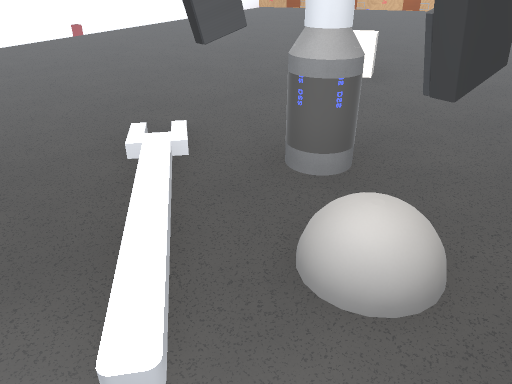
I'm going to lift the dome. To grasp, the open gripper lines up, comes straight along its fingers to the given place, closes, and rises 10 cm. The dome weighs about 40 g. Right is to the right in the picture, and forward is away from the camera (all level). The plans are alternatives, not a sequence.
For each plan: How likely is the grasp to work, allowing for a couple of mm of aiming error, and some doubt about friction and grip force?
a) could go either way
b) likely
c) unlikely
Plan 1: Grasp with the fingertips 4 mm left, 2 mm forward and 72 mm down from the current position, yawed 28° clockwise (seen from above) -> c
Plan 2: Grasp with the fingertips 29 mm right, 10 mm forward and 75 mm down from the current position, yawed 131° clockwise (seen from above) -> a
